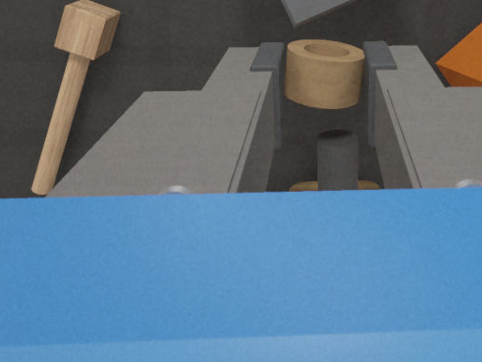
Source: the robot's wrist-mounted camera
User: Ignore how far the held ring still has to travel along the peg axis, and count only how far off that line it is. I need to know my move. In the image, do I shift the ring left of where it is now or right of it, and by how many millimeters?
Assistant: Right of it, 4.4 mm
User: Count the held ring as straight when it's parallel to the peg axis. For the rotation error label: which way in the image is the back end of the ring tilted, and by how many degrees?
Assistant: Right, 7°
